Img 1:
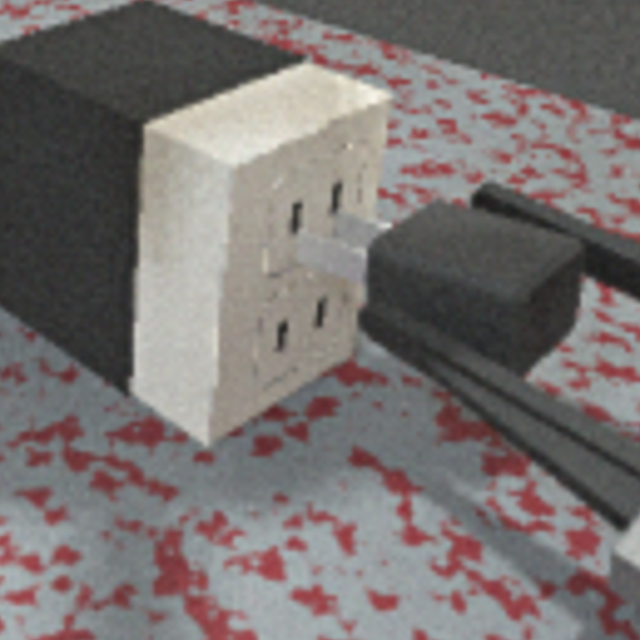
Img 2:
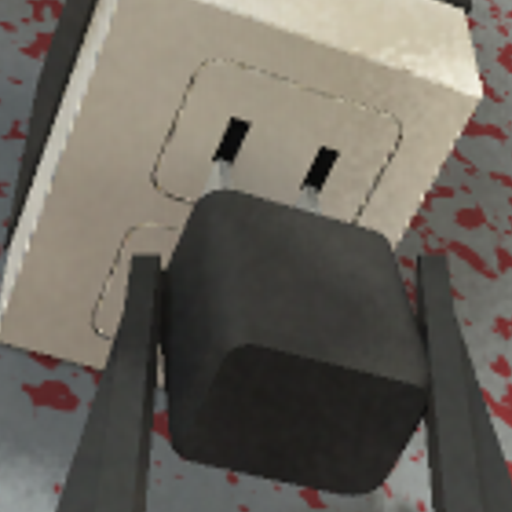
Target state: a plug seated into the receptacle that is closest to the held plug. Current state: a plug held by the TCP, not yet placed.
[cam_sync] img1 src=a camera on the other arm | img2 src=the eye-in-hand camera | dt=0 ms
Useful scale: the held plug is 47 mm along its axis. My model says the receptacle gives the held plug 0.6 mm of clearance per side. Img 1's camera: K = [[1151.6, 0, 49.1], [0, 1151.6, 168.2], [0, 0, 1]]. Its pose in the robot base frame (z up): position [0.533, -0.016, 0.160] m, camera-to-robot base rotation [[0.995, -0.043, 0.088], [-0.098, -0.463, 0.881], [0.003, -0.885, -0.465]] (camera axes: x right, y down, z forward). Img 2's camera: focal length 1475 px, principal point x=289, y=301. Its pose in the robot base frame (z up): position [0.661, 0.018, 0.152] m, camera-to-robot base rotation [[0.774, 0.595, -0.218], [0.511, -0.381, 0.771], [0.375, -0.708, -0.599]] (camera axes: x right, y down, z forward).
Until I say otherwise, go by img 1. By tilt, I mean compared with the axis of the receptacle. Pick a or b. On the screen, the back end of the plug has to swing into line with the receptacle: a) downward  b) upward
a

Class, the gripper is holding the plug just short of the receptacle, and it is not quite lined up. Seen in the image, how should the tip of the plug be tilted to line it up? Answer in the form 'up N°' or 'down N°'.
up 7°

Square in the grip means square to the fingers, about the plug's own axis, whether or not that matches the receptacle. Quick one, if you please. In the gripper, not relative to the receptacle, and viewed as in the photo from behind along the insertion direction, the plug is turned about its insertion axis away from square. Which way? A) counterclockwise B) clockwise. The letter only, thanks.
B

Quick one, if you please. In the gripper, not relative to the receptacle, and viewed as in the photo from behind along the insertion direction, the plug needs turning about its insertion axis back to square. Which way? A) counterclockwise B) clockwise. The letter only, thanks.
A

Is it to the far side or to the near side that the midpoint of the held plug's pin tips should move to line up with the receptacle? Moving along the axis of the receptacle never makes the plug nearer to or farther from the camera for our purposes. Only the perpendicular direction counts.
near side

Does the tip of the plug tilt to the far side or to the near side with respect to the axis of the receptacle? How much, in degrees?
0°

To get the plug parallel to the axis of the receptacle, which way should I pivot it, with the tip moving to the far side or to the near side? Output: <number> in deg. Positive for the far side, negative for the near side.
0

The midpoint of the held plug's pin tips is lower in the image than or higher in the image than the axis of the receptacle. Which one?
lower

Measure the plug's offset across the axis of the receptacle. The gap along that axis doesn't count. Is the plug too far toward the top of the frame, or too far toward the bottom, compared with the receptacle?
Too far toward the bottom
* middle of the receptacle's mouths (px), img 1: x=316, y=208
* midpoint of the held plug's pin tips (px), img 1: x=317, y=234
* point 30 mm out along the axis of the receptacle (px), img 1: x=448, y=271
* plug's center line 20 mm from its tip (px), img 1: x=408, y=264
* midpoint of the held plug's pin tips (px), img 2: x=257, y=190
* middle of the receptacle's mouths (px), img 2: x=275, y=156
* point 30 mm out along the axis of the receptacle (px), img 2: x=279, y=303
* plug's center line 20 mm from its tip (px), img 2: x=275, y=277
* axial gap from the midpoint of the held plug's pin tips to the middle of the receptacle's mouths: 0.001 m
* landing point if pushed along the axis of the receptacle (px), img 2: x=257, y=184
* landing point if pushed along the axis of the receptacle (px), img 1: x=311, y=231

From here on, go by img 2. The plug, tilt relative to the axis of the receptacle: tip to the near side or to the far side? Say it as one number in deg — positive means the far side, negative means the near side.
4
